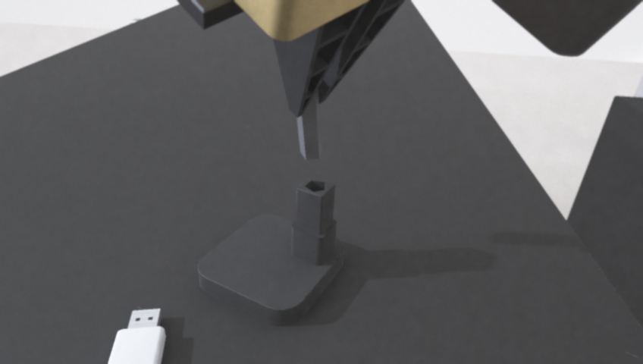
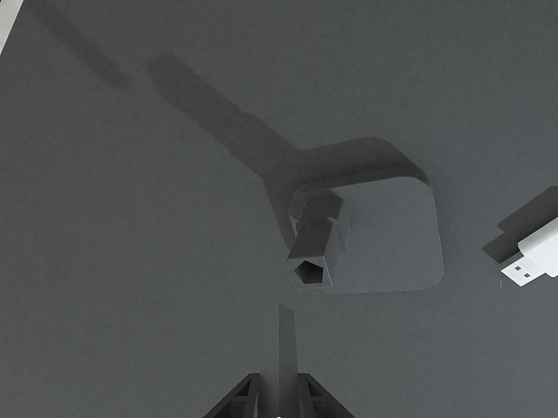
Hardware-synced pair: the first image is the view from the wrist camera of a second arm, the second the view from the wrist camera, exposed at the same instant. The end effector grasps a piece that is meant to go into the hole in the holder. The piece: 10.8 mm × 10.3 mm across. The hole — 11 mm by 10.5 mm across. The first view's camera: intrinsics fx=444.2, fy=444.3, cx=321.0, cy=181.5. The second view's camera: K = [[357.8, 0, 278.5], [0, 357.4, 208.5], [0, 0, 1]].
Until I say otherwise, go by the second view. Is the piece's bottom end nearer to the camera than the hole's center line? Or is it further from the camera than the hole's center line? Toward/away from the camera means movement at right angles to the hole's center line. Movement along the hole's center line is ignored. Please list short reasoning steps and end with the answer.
The second view: leading end at (278, 315), hole at (309, 273)
The first view: leading end at (311, 153), hole at (316, 186)
Let g be the gap along the axis, d the offset away from the second view's camera, and s the offset to the right in the second view
s ≈ -5.4 mm
In the second view it looks 17.7 mm out along the axis: 0.66 g + 0.75 d + 0.02 s = 17.7
In the first view it looks 16.4 mm out along the axis: 0.86 g + 0.43 d - 0.26 s = 16.4
Solving: g = 9.9 mm, d = 15.0 mm
=> Further
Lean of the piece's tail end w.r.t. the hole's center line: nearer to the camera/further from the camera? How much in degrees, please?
13° nearer
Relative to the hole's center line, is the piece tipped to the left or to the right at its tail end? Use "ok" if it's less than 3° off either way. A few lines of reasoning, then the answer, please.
Leading end at (278, 315)
30 mm back along its center line: (278, 383)
If it were straight, that would be at (250, 391)
The difference has a component of 23.9 px to the right
At about 3.54 px/mm, that's 23.9 / 3.54 = 6.8 mm
Its tail end leans asin(6.8 / 30) = 13° that way, so its leading end points to the left
=> Right
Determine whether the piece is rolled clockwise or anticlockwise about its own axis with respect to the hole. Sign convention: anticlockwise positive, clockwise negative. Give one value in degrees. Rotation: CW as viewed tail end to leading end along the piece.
-17
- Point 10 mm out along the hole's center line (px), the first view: (317, 167)
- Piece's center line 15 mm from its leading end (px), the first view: (309, 130)
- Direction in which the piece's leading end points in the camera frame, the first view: [0.04, 0.67, 0.74]
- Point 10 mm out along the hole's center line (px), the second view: (303, 292)
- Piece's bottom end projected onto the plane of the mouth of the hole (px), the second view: (285, 296)
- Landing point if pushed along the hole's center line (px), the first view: (310, 170)
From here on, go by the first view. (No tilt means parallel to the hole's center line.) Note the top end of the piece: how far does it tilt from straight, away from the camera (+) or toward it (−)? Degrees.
-18°
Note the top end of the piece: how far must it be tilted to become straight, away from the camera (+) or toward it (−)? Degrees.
18°
